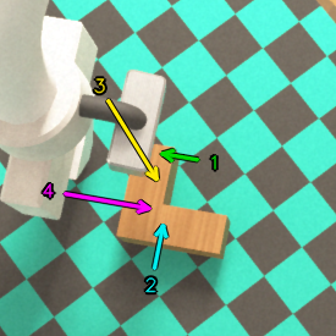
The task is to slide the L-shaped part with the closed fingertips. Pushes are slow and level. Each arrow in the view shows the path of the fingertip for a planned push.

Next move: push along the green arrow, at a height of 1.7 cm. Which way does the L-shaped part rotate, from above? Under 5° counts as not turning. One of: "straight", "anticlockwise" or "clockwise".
anticlockwise
